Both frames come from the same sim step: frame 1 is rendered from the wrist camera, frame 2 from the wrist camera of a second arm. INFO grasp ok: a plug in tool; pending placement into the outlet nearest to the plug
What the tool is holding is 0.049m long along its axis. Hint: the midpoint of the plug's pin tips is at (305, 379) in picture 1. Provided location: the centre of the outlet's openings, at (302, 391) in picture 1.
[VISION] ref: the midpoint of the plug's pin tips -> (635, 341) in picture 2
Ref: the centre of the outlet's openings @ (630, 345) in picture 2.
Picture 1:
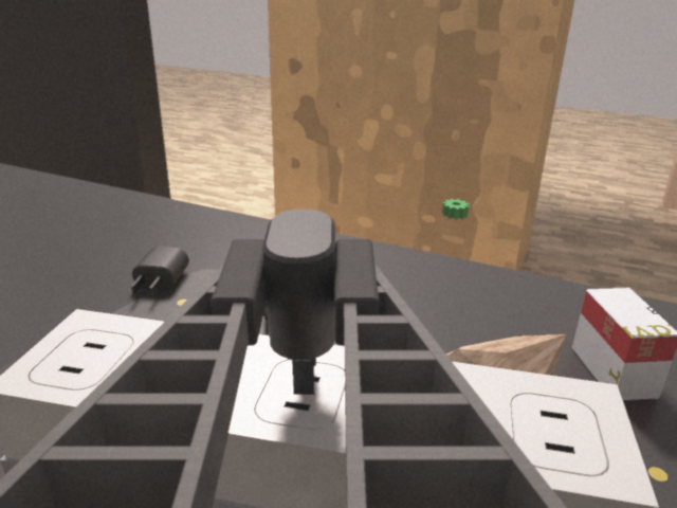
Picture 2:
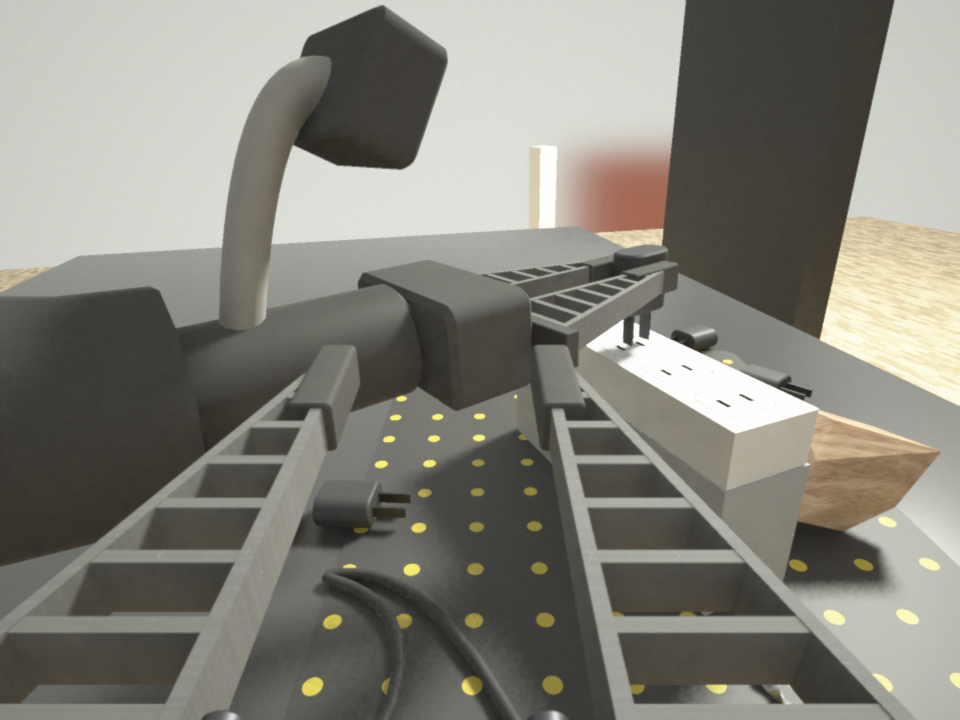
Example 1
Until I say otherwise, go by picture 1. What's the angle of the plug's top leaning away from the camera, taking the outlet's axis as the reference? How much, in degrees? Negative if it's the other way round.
-1

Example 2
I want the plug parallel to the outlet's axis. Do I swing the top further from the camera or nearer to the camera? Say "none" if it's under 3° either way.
none

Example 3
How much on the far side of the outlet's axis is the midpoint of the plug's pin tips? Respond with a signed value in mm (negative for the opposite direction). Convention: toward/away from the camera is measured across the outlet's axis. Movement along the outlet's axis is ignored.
3.4

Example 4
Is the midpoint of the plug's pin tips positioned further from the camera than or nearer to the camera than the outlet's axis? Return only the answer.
further

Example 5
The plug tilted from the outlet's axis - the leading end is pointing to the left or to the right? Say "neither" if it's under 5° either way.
neither

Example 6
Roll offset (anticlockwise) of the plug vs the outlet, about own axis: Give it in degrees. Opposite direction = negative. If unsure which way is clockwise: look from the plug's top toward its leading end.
12

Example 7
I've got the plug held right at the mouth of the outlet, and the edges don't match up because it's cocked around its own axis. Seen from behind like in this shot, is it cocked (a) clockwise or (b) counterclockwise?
b

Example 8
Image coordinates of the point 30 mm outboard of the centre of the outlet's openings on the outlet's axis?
(301, 305)

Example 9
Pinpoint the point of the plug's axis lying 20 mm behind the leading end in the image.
(303, 324)

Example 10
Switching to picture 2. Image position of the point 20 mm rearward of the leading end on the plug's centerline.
(637, 305)

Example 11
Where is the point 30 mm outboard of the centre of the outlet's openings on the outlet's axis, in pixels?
(634, 291)

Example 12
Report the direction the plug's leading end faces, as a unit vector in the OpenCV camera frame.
[0.05, 0.92, 0.38]

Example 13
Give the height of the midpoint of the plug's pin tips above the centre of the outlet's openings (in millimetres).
1.7

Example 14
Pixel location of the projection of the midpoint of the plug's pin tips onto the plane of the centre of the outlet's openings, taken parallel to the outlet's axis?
(635, 344)

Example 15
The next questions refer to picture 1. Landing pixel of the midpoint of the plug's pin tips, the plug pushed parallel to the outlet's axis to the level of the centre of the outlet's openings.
(305, 383)
